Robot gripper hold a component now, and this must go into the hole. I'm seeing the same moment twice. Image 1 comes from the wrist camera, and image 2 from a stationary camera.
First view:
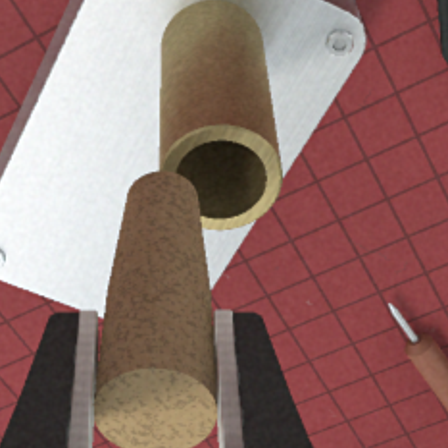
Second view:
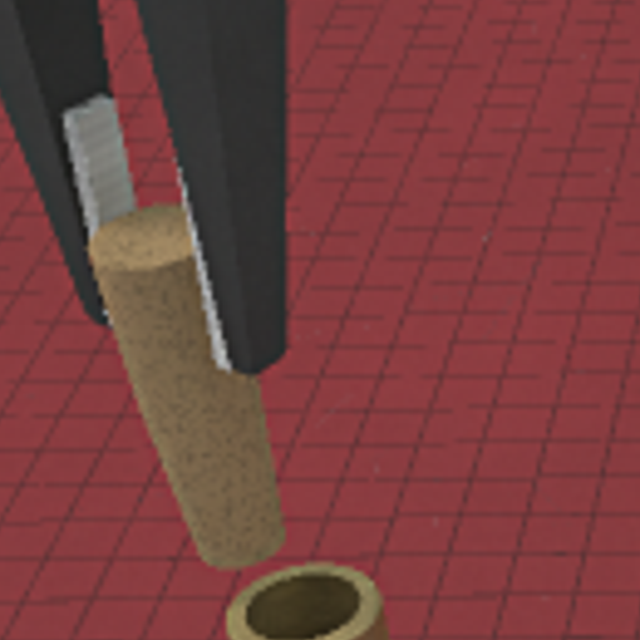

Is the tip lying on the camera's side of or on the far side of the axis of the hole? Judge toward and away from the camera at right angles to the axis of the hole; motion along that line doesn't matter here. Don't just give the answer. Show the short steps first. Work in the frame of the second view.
The second view: tip at (242, 542), hole at (303, 607)
The first view: tip at (162, 200), hole at (220, 180)
Let g be the gap along the axis, d the offset away from the second view's camera, and s the offset to the right in the second view
s ≈ -5.3 mm
In the second view it looks 9.3 mm out along the axis: 0.82 g + 0.57 d + 0.01 s = 9.3
In the first view it looks 2.3 mm out along the axis: 0.54 g - 0.6 d - 0.59 s = 2.3
Solving: g = 6.4 mm, d = 7.2 mm
Answer: Far side
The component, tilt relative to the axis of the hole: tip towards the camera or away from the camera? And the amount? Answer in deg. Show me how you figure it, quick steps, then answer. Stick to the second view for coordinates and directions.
Tip at (242, 542)
30 mm back along its center line: (181, 333)
If it were straight, that would be at (191, 329)
The difference has a component of 1.8 px towards the camera
At about 4.17 px/mm, that's 1.8 / 4.17 = 0.4 mm
Its rear end leans asin(0.4 / 30) = 1° that way, so its tip points away from the camera
Answer: Away, 1 degree
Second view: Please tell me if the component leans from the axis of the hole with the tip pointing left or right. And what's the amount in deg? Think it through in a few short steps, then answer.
Tip at (242, 542)
30 mm back along its center line: (181, 333)
If it were straight, that would be at (191, 329)
The difference has a component of 10.2 px left
At about 8.93 px/mm, that's 10.2 / 8.93 = 1.1 mm
Its rear end leans asin(1.1 / 30) = 2° that way, so its tip points right
Answer: Right, 2 degrees
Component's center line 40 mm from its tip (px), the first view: (155, 396)
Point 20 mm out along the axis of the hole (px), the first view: (225, 258)
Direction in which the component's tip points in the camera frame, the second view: [0.08, 0.78, 0.62]
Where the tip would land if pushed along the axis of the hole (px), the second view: (252, 584)
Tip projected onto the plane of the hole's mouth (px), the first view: (162, 177)
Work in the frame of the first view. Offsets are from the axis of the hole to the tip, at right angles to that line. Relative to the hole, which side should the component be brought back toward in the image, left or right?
Right
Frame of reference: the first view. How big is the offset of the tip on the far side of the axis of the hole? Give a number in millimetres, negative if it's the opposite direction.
-0.9
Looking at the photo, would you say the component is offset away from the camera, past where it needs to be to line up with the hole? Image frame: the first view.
No
